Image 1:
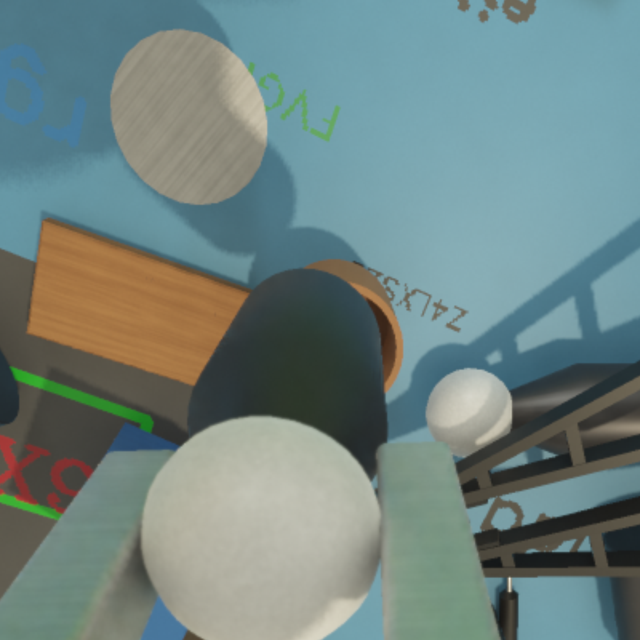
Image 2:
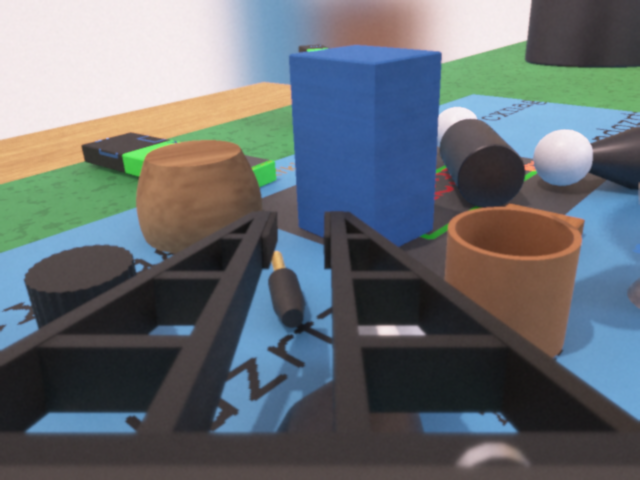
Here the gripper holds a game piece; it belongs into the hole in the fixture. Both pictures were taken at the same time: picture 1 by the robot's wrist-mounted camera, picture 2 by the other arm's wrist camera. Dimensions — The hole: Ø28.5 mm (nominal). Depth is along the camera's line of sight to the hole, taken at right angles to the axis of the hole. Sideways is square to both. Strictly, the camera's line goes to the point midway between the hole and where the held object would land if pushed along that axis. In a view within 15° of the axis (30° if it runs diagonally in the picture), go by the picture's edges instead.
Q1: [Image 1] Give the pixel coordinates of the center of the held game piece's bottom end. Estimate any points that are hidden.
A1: [308, 344]
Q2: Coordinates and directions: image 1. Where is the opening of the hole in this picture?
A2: [337, 349]
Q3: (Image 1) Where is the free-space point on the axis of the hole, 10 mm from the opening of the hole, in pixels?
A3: [338, 361]
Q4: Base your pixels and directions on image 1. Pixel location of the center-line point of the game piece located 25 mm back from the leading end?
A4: [299, 385]
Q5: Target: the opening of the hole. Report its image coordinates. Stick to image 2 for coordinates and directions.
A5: [512, 230]
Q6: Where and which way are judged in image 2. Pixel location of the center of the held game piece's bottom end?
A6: [588, 62]
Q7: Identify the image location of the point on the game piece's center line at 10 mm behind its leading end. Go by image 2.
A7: [595, 14]
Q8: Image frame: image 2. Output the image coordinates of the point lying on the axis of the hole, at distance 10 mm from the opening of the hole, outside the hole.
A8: [517, 193]
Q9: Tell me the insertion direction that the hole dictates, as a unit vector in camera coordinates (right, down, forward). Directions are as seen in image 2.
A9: [0.03, 0.91, 0.42]
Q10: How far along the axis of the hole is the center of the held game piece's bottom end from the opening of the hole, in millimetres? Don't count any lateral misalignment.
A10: 40 mm
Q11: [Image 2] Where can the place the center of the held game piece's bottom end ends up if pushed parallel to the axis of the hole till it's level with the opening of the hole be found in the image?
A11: [562, 226]
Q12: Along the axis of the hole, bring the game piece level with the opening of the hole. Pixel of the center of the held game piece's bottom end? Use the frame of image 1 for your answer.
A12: [310, 299]
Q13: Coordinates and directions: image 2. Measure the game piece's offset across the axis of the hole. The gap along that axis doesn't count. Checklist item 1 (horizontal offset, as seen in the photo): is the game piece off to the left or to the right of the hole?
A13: Right
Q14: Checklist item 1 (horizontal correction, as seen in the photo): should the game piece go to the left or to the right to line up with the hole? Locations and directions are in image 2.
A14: Left
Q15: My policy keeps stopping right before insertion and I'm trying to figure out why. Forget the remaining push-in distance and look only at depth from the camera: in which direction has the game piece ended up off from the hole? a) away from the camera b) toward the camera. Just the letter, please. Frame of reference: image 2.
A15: a
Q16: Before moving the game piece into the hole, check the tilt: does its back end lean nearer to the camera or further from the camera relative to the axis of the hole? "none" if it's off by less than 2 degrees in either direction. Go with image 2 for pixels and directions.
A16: further
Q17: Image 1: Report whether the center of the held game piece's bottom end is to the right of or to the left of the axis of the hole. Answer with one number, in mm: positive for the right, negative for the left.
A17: -6
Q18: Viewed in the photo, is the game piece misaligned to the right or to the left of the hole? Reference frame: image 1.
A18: Left
